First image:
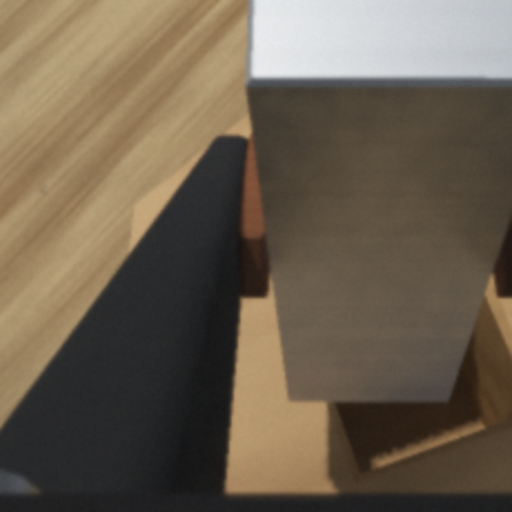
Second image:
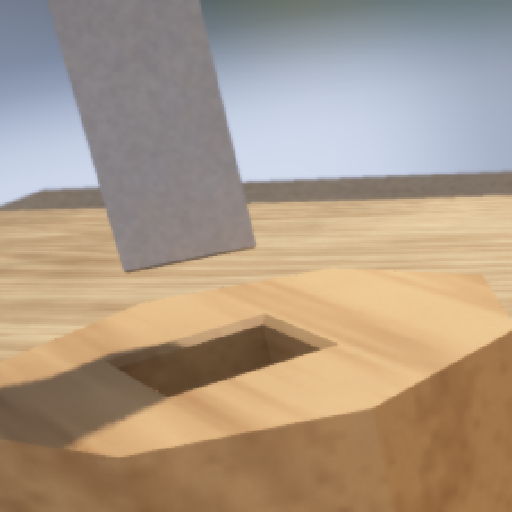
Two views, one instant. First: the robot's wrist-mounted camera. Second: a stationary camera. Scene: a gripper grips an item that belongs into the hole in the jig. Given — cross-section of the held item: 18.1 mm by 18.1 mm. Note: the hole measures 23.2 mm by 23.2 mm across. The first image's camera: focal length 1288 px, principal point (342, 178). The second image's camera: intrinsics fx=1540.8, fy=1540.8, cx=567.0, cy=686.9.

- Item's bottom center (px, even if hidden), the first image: (367, 326)
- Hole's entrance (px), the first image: (414, 353)
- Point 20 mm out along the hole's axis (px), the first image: (425, 303)
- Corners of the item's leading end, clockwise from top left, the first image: (294, 256), (439, 256), (443, 399), (292, 398)
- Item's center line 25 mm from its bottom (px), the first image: (373, 252)
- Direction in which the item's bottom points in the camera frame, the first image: [-0.01, 0.40, 0.92]
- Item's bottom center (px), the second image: (189, 247)
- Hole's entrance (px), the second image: (219, 352)
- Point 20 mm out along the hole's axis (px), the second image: (183, 209)
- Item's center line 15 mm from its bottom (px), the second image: (160, 136)
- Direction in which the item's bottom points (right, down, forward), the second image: [0.14, 0.86, 0.49]
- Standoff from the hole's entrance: 13.7 mm
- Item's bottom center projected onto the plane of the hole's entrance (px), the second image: (213, 341)
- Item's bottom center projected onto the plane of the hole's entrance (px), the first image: (365, 358)

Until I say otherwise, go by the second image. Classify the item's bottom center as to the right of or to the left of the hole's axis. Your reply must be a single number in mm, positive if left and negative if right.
0.5

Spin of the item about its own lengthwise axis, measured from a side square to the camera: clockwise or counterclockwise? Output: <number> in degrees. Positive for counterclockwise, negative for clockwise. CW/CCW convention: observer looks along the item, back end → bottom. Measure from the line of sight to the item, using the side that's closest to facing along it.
-1

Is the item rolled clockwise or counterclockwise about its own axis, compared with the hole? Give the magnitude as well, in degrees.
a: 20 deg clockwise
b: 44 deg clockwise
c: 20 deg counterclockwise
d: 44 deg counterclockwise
a

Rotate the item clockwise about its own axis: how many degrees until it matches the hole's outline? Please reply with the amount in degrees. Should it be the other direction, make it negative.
-20

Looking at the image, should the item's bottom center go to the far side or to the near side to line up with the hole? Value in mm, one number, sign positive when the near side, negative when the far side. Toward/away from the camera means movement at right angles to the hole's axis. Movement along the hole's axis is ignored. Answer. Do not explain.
6.3

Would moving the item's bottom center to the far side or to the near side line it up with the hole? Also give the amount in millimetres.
6.3 mm to the near side

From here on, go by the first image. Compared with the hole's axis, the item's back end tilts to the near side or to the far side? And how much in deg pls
0 deg
